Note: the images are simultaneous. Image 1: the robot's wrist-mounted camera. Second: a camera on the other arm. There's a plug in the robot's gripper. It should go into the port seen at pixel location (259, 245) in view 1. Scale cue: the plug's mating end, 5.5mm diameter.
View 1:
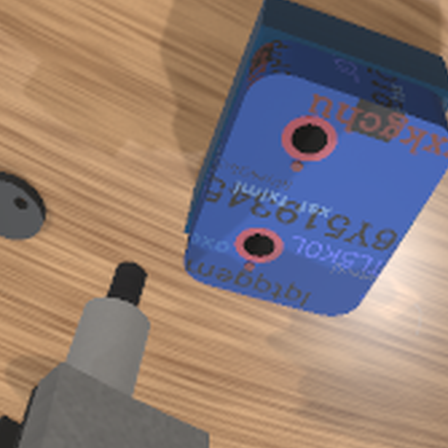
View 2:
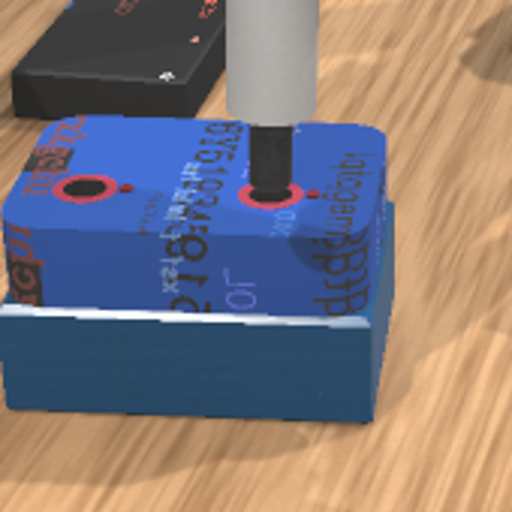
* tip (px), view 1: [132, 269]
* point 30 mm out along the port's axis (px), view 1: [248, 378]
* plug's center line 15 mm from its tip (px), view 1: [110, 338]
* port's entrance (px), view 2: [270, 194]
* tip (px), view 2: [269, 186]
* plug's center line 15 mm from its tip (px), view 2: [271, 77]
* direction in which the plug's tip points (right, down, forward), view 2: [-0.05, 0.86, 0.50]
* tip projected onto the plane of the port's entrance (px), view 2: [272, 267]
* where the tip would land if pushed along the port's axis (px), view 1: [145, 224]
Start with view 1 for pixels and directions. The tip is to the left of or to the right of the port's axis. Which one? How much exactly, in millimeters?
21.4 mm left
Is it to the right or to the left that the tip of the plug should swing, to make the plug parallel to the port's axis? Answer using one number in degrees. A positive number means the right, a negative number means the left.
-2
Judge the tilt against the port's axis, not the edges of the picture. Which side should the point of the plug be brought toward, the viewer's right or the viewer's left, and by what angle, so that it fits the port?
The viewer's left, 2°
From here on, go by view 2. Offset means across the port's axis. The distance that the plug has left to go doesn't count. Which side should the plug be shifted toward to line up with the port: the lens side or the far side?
the far side
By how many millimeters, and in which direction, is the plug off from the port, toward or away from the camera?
21.4 mm toward the camera
